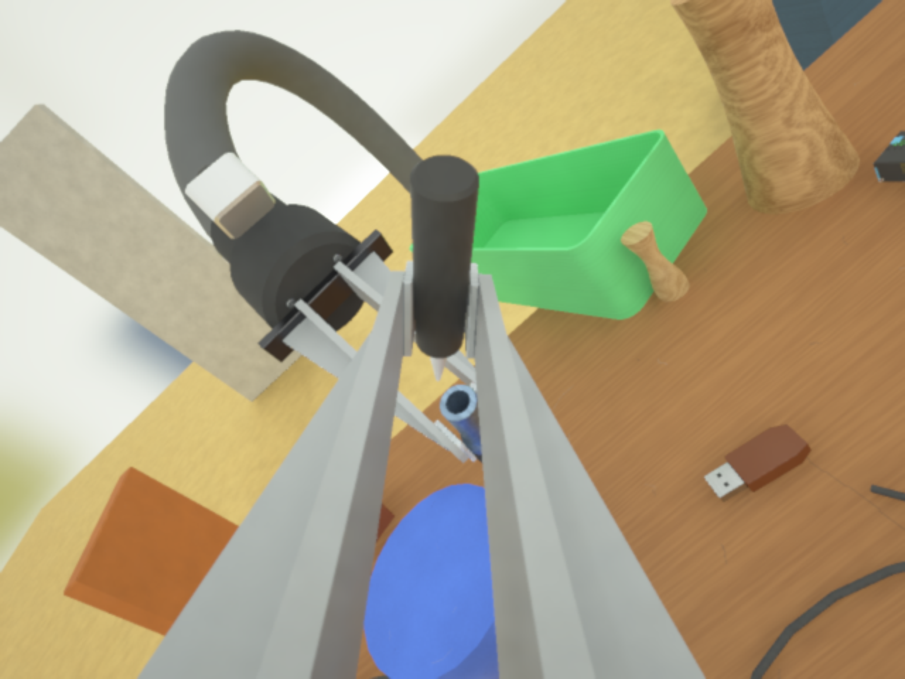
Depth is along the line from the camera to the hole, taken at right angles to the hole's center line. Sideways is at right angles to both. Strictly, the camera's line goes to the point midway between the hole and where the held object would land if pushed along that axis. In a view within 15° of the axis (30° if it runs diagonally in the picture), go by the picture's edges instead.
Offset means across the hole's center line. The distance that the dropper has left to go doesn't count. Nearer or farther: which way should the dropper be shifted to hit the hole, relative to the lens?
Farther
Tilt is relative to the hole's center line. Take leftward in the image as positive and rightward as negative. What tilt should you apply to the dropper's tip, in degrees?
-19°
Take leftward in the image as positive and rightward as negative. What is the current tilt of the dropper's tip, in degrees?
19°
